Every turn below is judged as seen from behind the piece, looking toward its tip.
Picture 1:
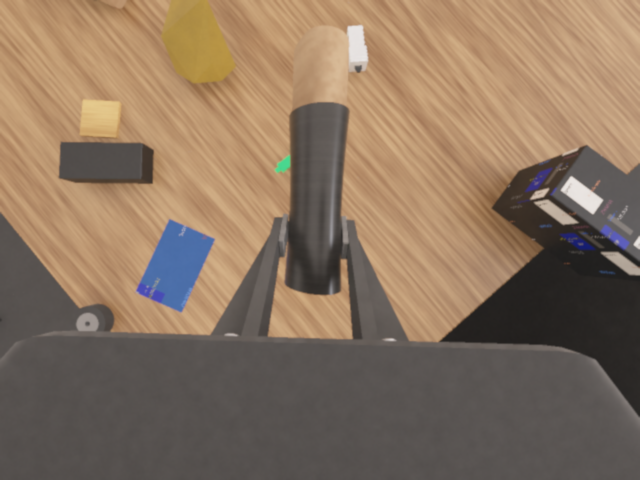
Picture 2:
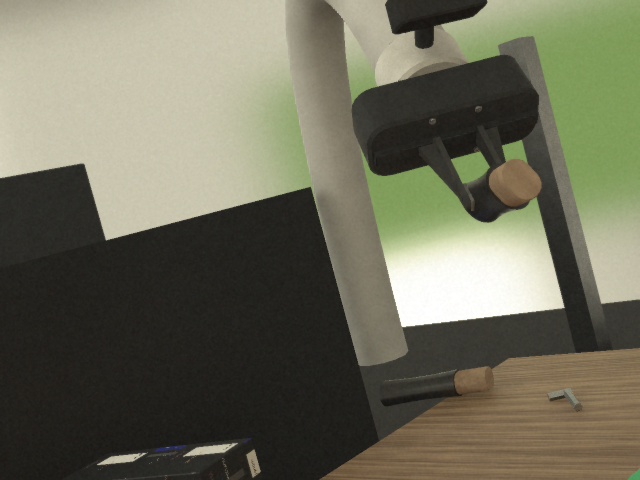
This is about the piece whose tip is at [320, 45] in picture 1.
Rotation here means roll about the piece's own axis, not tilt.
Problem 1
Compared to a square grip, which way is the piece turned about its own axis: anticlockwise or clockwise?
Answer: clockwise
